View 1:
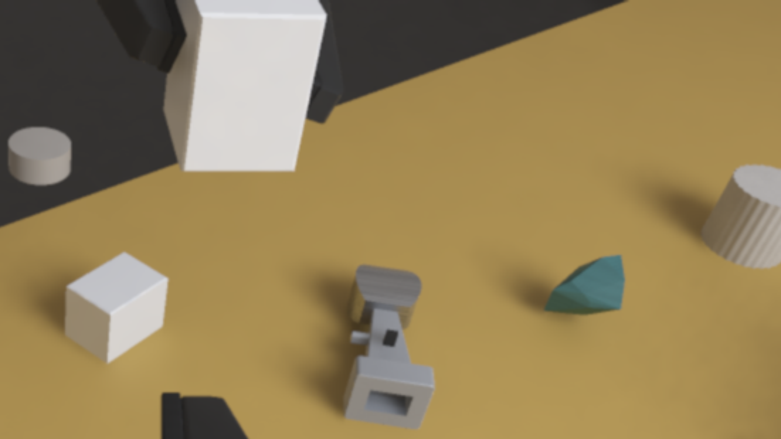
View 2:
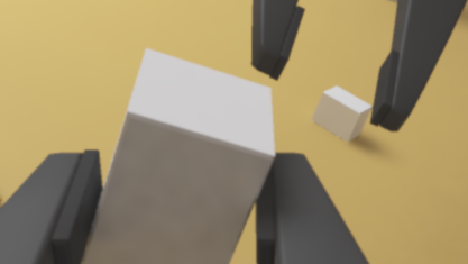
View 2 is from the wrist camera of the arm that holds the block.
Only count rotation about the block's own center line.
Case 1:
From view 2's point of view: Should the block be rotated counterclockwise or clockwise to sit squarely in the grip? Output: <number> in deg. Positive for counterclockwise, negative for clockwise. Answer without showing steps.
19
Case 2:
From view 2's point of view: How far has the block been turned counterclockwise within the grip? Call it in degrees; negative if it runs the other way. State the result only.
-19
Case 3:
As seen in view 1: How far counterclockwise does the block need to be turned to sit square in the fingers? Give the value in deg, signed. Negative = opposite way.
-19
